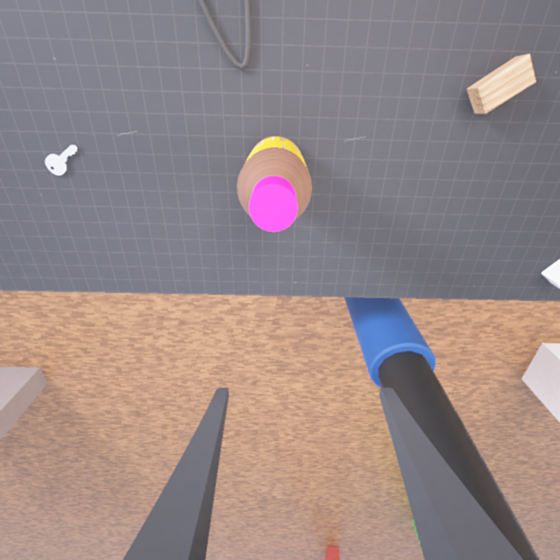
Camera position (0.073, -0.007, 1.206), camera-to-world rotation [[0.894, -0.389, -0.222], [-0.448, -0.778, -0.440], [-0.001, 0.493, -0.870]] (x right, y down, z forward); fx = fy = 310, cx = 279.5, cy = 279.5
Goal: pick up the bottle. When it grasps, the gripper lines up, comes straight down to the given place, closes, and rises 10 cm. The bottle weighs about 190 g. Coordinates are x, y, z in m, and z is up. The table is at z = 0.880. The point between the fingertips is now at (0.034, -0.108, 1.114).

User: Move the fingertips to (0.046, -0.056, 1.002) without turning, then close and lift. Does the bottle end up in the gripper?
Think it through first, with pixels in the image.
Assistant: Open fingertips: (227, 200) and (325, 200)
Their height above the table: 0.122 m
Way in: clear.
The fingers overlap it by 0.028 m from their tips.
Width at the pads: 0.032 m
Once gripped, the pads press on it about 30° from head-on.
Weight: about 190 g
Center of mass: (275, 177), 0.003 m horizontally from the middle of where it's gripped
The pads can hold that.
Answer: Yes.

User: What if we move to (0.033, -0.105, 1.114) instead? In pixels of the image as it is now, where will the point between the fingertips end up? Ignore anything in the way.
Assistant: (298, 388)

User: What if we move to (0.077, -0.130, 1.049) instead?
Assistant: (375, 306)
